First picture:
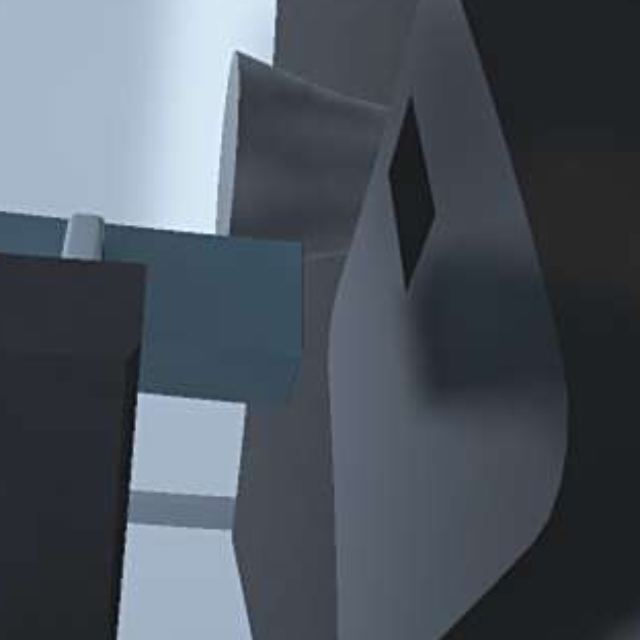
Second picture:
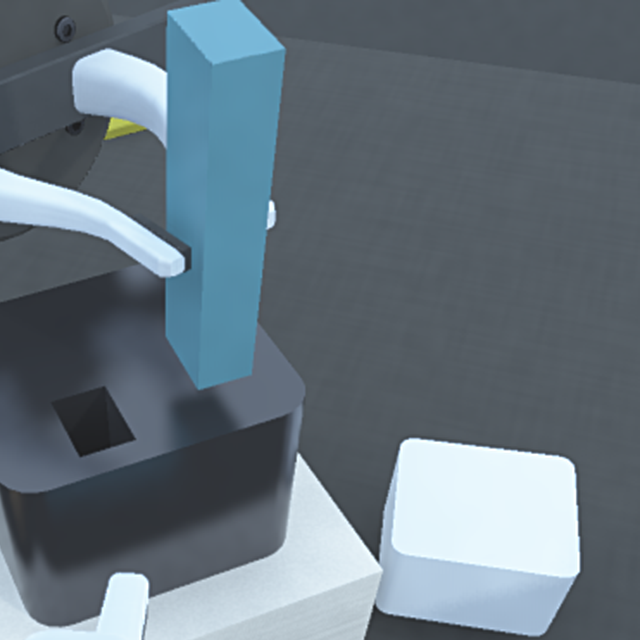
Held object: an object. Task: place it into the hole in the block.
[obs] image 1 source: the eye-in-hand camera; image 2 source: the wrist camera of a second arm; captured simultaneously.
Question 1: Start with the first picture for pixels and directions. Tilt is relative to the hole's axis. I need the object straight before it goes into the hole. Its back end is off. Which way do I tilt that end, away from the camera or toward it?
Toward the camera.
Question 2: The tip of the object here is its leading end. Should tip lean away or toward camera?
away
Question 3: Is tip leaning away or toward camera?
toward
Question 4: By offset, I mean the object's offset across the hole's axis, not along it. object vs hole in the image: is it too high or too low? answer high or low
low
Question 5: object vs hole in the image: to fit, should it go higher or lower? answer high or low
high
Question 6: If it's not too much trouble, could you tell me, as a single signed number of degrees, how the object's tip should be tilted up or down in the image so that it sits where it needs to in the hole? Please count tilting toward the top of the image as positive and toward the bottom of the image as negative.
+2°
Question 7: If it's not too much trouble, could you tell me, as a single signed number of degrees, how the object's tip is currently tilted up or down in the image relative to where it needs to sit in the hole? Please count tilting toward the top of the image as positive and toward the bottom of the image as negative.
-2°
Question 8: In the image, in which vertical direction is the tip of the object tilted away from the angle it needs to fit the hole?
Down
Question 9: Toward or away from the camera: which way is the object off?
Away from the camera
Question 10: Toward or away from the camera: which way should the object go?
Toward the camera
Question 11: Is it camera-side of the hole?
No.
